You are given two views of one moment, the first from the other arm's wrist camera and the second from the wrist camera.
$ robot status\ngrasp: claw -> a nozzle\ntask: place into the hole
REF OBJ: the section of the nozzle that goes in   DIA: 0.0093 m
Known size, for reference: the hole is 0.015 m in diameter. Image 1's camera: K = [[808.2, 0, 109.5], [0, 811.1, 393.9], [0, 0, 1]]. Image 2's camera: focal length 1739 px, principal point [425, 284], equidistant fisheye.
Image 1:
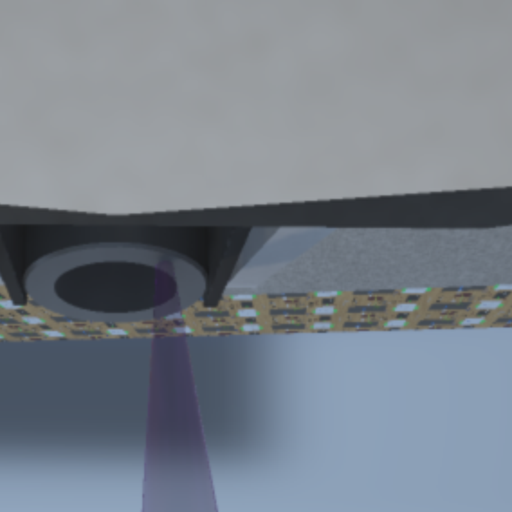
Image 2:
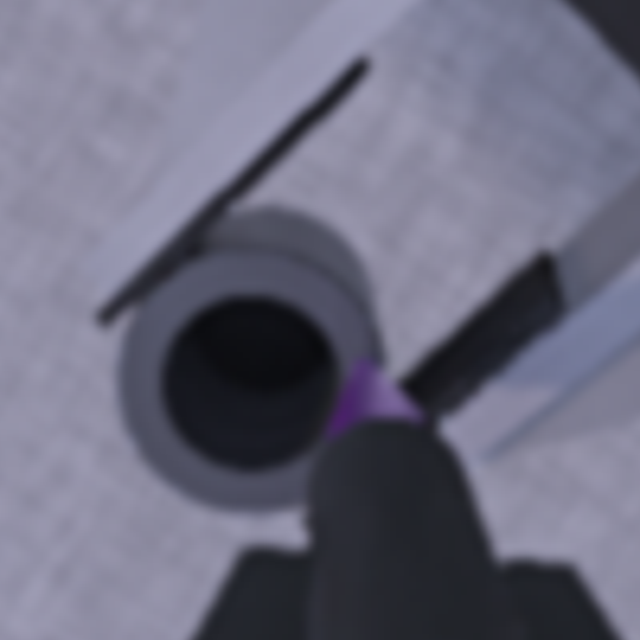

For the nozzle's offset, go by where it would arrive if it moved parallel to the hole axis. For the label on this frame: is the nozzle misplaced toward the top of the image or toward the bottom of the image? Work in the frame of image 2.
Top

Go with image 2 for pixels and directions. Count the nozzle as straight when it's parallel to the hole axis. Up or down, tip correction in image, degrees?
Down 2°

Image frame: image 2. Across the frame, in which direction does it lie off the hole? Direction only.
right

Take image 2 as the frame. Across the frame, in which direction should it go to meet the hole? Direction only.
left

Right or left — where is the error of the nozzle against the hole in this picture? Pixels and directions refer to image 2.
Right
